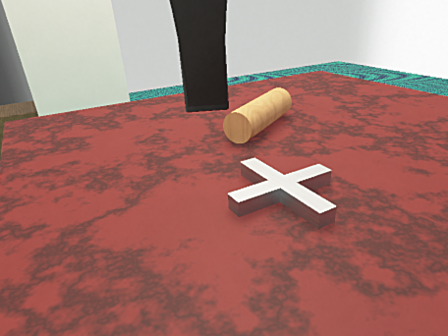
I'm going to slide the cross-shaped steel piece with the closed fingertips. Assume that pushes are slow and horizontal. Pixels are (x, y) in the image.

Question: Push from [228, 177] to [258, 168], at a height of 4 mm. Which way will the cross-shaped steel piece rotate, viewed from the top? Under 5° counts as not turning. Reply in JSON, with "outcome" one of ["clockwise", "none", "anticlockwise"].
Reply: {"outcome": "clockwise"}
